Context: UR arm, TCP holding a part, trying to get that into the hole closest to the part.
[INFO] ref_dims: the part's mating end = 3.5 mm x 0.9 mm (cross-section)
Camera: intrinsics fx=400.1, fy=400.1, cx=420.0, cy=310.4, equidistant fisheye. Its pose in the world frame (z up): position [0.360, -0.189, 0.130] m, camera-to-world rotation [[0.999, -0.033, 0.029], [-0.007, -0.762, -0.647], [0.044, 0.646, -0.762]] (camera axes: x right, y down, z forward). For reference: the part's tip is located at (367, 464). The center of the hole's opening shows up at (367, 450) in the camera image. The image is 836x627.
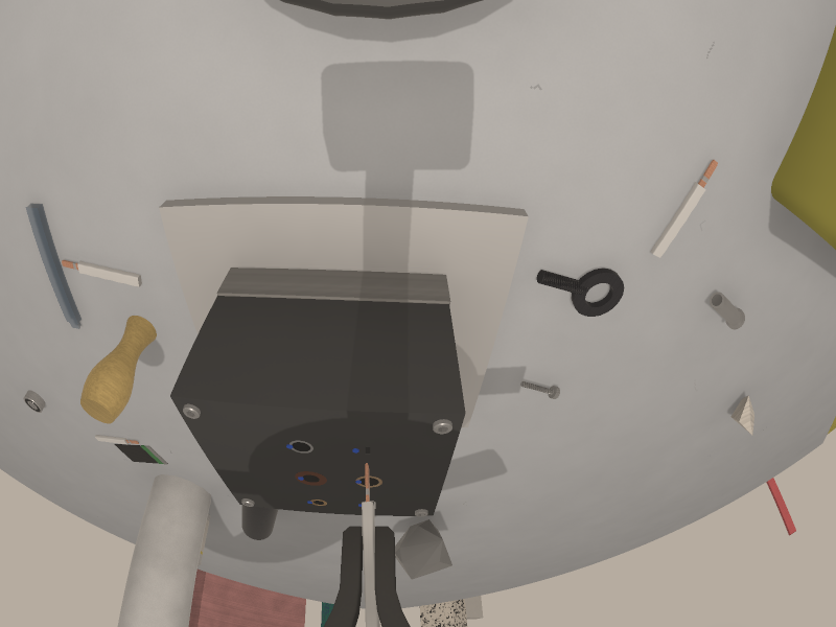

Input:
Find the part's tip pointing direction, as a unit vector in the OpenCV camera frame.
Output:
[-0.08, -0.69, 0.72]
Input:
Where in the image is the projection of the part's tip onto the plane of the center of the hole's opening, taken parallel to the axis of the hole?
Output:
(367, 450)
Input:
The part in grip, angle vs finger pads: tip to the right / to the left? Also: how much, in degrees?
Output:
2° left
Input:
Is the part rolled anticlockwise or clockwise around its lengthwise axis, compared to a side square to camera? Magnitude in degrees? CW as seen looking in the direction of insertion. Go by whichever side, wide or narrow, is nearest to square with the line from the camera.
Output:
Hard to tell from this view: probably between 12° clockwise and 29° anticlockwise. A closer look or another angle would help.
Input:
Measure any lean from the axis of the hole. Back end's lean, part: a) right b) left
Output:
a
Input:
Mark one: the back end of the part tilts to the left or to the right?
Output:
right
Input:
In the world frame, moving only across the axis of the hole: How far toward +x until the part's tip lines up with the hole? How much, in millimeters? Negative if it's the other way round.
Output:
0.0
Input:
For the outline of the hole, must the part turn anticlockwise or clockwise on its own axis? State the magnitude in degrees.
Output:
Unclear from this view: somewhere between 33° clockwise and 8° anticlockwise. I'd look again from closer, or from another side.
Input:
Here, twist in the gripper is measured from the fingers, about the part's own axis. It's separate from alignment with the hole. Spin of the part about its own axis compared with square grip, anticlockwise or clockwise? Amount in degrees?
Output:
Unclear from this view: somewhere between 7° clockwise and 33° anticlockwise. I'd look again from closer, or from another side.
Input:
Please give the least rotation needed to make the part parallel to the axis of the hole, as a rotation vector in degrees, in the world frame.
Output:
[-3, -2, 0]
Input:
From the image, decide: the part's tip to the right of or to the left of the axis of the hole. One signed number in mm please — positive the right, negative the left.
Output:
0.0
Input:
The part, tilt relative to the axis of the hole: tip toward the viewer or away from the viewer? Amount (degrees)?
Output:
3° toward
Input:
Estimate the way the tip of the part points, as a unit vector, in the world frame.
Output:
[-0.04, 0.06, -1.00]
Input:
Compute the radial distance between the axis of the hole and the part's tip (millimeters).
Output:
0.0
